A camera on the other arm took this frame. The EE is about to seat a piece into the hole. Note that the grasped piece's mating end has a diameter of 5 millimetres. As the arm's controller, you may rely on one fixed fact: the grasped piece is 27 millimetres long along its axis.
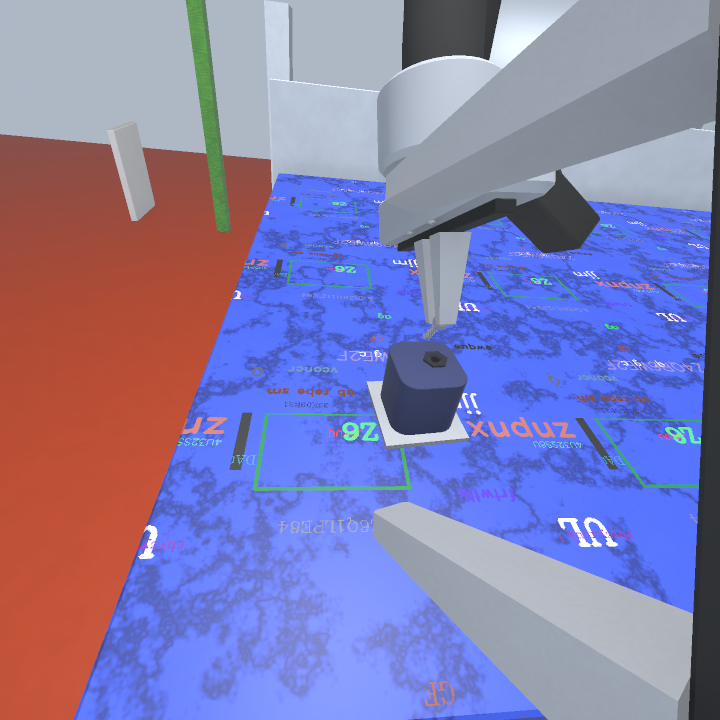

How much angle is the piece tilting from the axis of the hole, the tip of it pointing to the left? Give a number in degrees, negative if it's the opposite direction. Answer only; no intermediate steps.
15

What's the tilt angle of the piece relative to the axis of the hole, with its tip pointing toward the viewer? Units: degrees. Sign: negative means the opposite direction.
-28

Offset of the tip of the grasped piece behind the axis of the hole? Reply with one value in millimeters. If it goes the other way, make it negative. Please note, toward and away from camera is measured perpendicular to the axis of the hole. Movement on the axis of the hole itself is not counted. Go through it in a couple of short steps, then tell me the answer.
Tip at [426, 336], hole at [435, 358]
Gap along the axis ≈ 8.0 mm
Pushed straight in, it lands at [423, 346]
Its miss has a component of 8.8 px away from the viewer
Scale that way ≈ 0.87 px/mm
Offset = 8.8 / 0.87 = 10.1 mm
So: 10.1

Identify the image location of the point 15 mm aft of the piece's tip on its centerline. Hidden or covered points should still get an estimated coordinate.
[434, 327]

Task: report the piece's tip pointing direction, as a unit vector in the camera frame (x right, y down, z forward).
[-0.21, 0.33, 0.92]

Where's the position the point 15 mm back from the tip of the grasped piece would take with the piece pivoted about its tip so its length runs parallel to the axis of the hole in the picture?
[431, 317]
